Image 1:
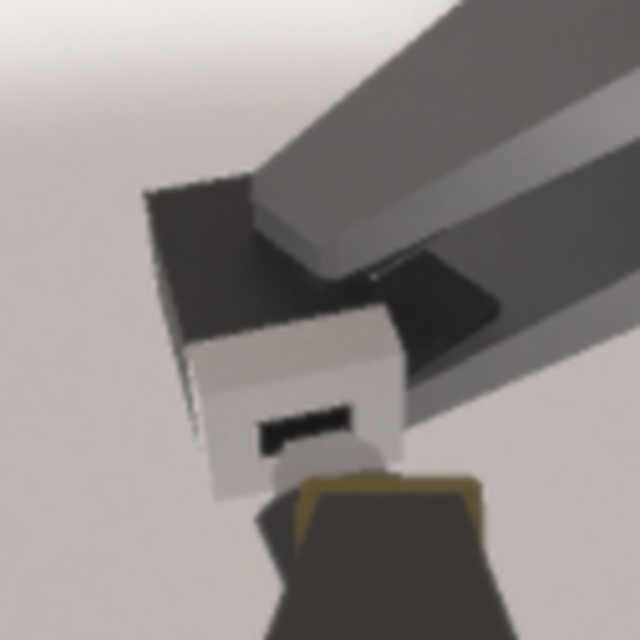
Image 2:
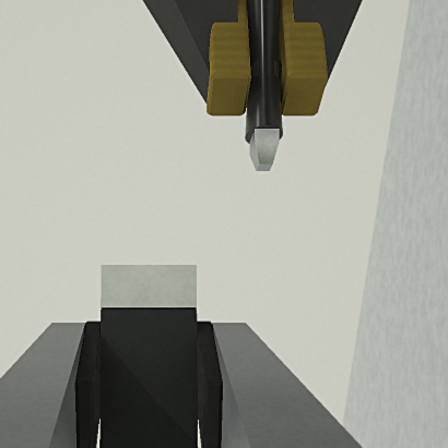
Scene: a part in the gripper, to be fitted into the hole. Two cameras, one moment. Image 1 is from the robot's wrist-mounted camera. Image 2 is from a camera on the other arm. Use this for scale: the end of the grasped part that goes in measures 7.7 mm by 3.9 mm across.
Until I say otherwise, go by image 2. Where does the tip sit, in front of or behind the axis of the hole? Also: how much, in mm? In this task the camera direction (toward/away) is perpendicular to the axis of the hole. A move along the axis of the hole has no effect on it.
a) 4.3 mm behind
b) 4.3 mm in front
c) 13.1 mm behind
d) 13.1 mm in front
a
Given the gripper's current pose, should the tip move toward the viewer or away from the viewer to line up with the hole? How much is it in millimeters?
toward, 4.3 mm
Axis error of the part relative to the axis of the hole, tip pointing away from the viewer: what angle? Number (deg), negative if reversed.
0
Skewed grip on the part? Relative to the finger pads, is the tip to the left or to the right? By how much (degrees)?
0 degrees
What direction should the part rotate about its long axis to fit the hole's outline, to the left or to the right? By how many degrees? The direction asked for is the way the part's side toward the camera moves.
0 degrees
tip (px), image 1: (316, 446)
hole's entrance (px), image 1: (306, 431)
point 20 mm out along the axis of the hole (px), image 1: (367, 611)
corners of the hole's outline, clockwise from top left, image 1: (257, 422), (353, 402), (354, 439), (260, 459)
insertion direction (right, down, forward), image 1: [-0.28, -0.70, 0.66]
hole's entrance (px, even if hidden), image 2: (148, 274)
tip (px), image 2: (264, 167)
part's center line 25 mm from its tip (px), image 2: (262, 25)
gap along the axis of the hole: 18.3 mm
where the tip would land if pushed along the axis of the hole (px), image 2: (266, 276)
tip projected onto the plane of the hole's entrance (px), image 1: (259, 278)
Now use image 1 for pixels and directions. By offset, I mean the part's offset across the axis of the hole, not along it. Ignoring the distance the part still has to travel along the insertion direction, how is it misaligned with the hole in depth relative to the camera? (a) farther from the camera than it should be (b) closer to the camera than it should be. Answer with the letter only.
b
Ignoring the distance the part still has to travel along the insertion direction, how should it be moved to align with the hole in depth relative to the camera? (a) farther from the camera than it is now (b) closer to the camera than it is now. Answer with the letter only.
a
